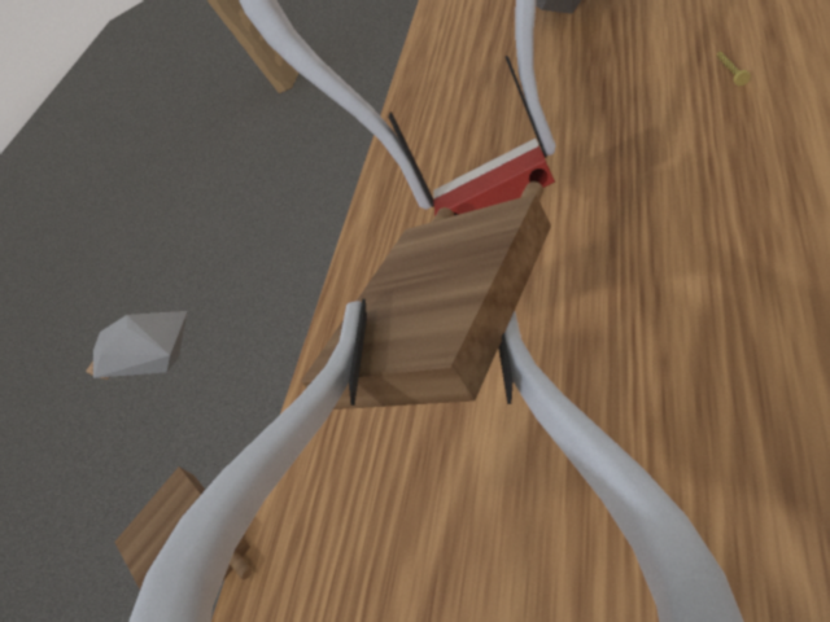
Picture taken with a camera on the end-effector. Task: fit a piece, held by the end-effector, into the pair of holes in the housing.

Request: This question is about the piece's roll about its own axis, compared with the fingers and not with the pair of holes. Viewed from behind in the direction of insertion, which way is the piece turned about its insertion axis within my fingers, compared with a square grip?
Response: Anticlockwise
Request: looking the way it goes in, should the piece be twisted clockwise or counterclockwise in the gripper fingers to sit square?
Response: clockwise
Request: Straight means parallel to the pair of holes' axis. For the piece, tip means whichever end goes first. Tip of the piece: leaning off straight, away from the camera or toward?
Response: Toward
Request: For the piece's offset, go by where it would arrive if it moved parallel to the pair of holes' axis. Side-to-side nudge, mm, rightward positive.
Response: 1.8 mm
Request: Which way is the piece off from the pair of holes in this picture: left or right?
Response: left
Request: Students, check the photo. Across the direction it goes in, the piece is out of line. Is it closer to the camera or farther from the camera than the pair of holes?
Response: Closer
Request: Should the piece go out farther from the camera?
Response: Yes
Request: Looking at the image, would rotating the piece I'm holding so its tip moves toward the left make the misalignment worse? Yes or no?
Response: No
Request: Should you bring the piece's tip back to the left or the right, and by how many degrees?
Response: The left, 24°
